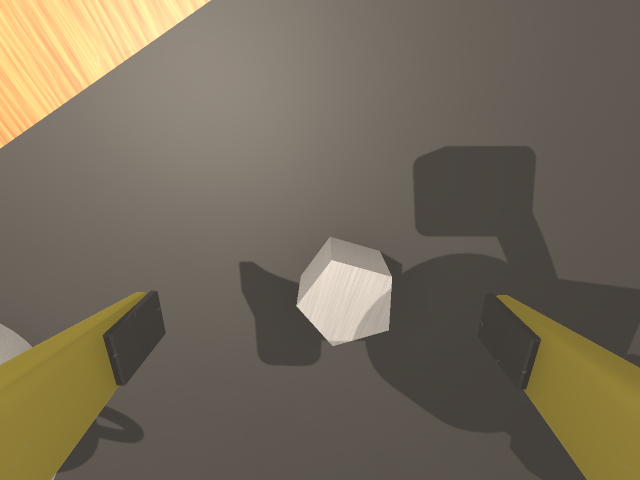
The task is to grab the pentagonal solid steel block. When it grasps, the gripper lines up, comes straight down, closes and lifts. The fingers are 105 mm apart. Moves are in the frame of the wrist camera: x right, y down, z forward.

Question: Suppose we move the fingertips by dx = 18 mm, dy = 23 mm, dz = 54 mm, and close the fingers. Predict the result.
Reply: A finger catches its edge, and pushes it aside.

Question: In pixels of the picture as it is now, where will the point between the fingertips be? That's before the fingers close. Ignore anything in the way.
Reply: [355, 333]

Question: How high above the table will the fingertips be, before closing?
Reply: 11 mm
